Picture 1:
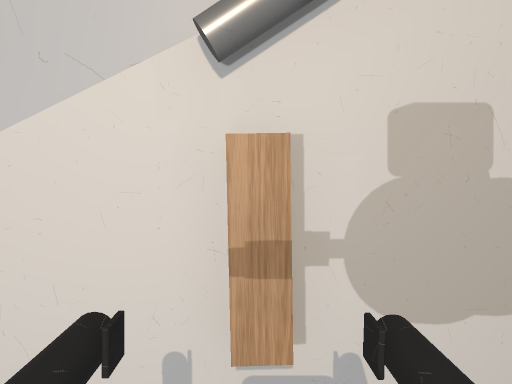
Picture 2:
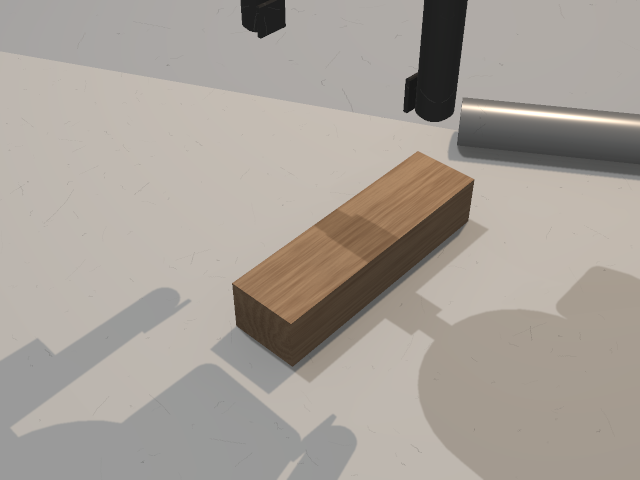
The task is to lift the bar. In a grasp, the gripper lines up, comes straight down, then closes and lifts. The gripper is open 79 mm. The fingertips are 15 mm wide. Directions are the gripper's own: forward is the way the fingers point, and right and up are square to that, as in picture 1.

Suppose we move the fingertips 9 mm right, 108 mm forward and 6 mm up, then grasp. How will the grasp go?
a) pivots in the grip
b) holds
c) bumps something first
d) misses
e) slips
b
